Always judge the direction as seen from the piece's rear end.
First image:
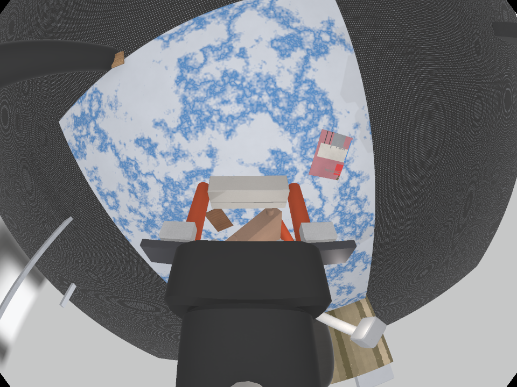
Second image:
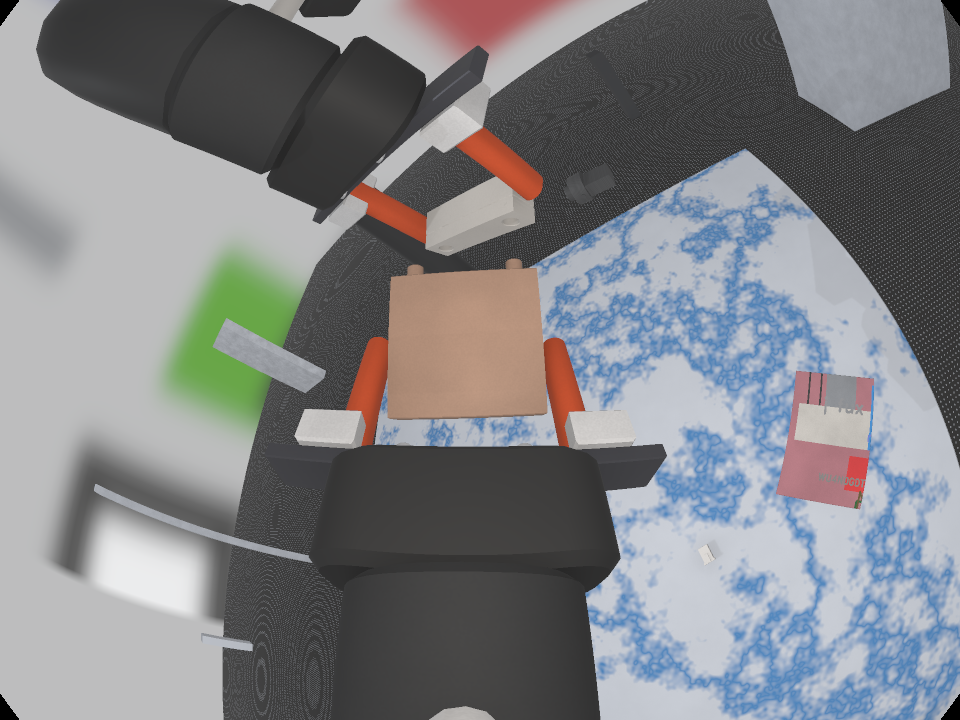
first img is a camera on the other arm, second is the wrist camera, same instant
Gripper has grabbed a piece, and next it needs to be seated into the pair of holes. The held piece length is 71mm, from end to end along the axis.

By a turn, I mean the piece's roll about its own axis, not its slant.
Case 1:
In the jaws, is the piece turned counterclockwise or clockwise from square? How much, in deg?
Counterclockwise, 5°
